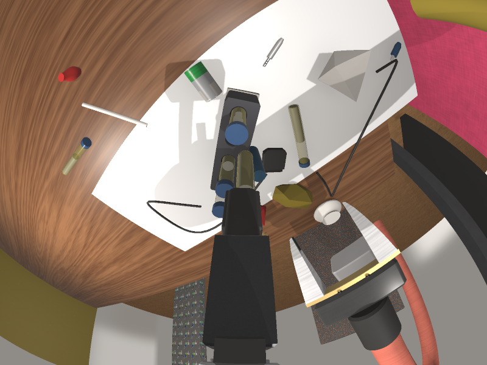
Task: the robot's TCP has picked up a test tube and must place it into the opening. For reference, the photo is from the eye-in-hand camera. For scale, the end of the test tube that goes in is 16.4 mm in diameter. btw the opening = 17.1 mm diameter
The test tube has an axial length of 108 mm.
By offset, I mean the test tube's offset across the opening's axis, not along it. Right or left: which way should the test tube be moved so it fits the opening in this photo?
left
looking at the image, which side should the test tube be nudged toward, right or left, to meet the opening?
left
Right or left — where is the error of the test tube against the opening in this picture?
Right
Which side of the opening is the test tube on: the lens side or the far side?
the far side
